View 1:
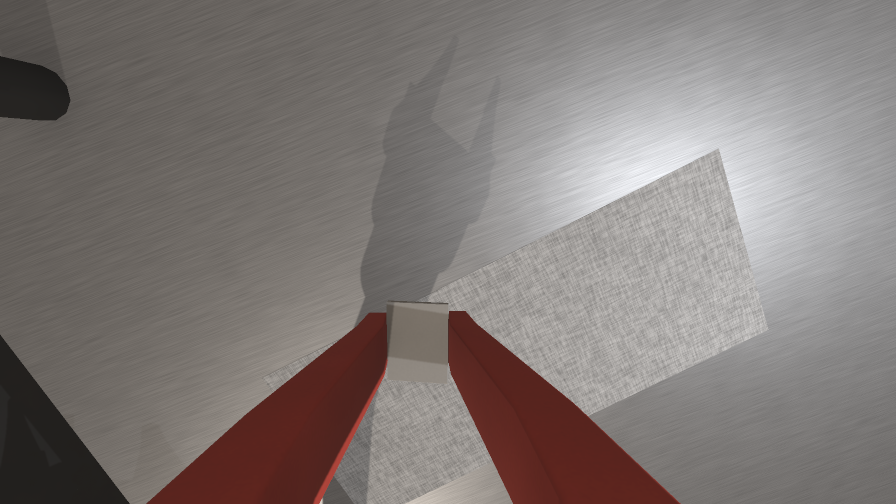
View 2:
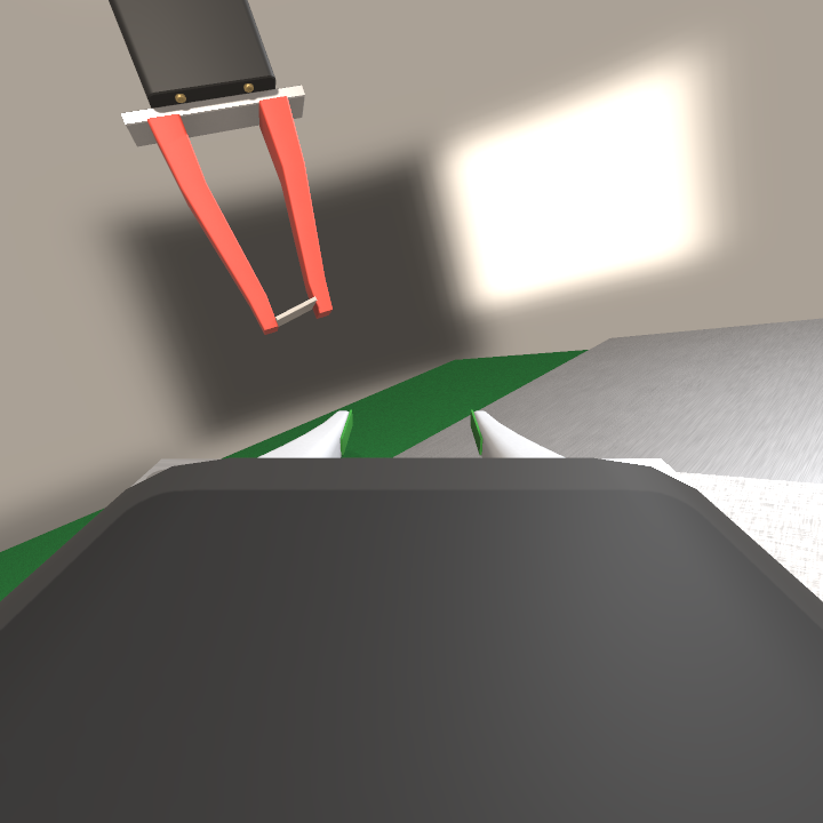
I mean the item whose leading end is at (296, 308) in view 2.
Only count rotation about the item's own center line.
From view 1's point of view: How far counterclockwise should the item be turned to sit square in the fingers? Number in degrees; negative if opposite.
10.2

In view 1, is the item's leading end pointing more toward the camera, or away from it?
Away

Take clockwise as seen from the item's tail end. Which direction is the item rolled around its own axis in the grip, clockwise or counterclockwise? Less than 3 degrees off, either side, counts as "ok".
Clockwise
